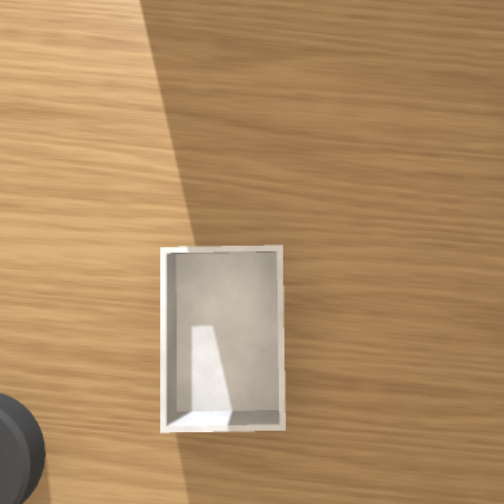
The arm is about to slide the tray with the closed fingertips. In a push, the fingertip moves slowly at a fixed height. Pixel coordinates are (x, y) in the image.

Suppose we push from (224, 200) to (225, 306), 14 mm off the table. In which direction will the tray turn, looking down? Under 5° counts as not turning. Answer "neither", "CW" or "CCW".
neither
